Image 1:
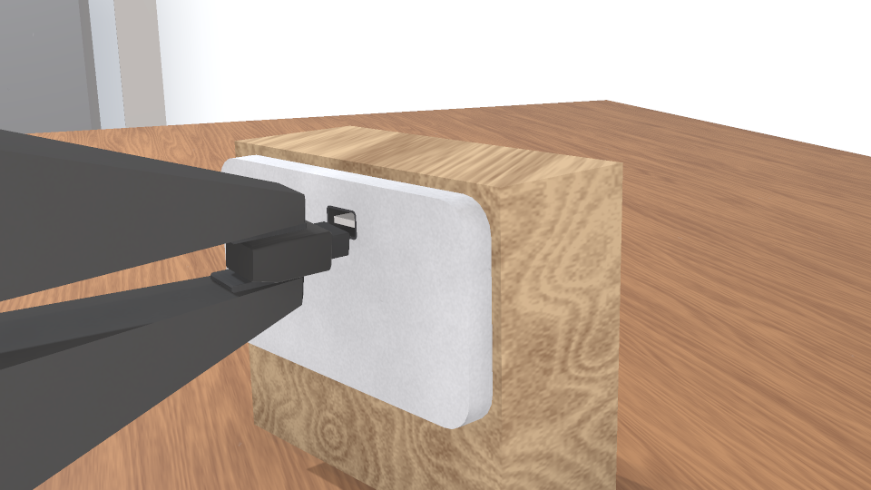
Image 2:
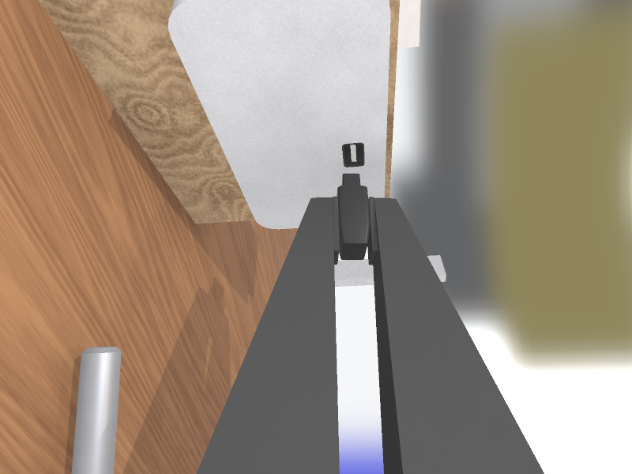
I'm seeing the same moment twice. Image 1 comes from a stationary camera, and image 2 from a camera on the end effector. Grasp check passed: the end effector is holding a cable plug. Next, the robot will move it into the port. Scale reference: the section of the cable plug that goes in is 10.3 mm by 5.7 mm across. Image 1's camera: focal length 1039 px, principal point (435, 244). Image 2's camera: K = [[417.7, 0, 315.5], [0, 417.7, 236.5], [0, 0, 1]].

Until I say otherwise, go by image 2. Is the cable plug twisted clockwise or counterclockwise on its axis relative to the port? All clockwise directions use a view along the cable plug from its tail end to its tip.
Clockwise
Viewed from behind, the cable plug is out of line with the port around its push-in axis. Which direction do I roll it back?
Counterclockwise
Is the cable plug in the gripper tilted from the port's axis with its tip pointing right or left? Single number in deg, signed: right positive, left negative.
-0.2
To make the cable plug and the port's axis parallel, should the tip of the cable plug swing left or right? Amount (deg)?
Right, 0.2 degrees
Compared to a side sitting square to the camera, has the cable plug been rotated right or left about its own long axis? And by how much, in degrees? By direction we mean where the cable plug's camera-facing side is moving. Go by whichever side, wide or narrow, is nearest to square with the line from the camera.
Right, 6.4 degrees
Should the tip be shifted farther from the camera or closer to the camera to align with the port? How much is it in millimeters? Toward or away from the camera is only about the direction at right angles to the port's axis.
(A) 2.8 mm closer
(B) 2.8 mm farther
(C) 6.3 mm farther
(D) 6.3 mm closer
D
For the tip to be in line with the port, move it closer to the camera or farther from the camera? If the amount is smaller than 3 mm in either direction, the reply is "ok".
Closer
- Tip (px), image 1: (336, 238)
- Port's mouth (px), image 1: (341, 222)
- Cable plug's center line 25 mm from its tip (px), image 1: (245, 257)
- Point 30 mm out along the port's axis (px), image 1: (235, 244)
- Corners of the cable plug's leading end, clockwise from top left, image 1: (323, 220), (350, 232), (349, 255), (323, 243)
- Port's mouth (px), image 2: (353, 155)
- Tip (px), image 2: (350, 182)
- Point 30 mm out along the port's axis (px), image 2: (357, 232)
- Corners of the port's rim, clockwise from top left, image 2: (343, 145), (362, 143), (363, 164), (345, 166)
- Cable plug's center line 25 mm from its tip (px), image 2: (353, 247)
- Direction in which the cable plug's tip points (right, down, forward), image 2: [0.00, -0.87, 0.50]
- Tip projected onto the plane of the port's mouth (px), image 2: (349, 167)
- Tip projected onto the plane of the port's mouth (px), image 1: (357, 233)
